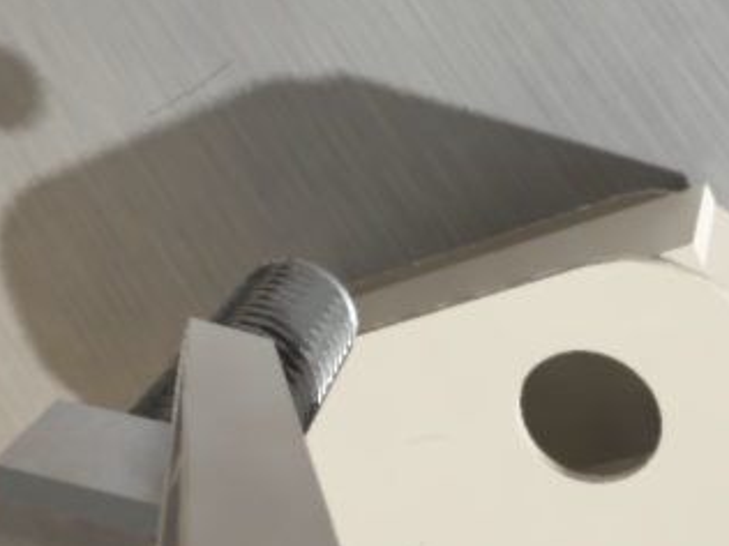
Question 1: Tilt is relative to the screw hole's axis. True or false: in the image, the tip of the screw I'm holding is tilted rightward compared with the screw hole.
False

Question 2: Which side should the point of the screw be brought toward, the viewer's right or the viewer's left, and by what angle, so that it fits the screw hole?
The viewer's right, 6.3°

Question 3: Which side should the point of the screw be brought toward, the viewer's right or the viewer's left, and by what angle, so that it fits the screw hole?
The viewer's right, 6.3°

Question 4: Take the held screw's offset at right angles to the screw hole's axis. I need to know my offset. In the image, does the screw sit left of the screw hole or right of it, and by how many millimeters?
Left of it, 34.1 mm

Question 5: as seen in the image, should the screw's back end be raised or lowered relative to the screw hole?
it should be raised.

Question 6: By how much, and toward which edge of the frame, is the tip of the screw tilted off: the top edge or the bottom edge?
2.9° toward the top edge

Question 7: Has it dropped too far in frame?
No
